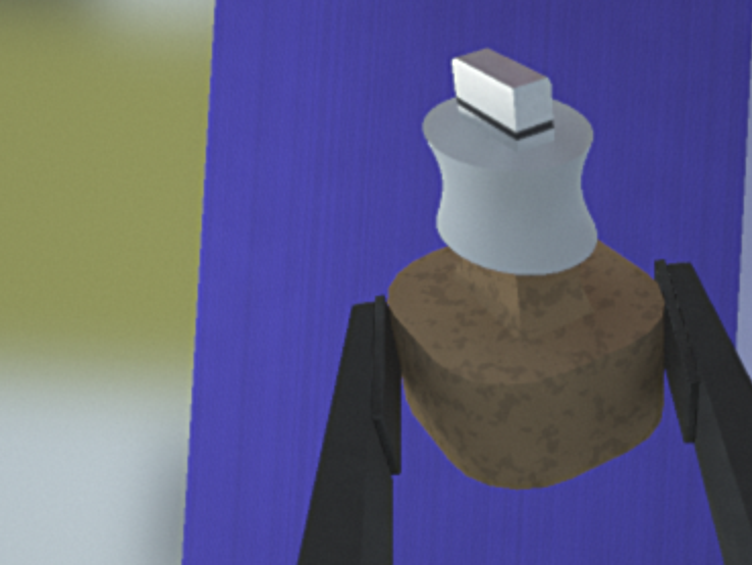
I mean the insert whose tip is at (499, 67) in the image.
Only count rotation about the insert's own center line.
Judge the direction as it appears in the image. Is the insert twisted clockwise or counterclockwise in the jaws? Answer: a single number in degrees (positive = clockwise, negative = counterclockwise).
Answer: -27

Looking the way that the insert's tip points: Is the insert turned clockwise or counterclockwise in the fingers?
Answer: clockwise

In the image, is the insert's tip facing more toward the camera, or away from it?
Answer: toward

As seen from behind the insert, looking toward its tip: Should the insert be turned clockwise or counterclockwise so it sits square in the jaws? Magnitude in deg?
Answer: 27 degrees counterclockwise
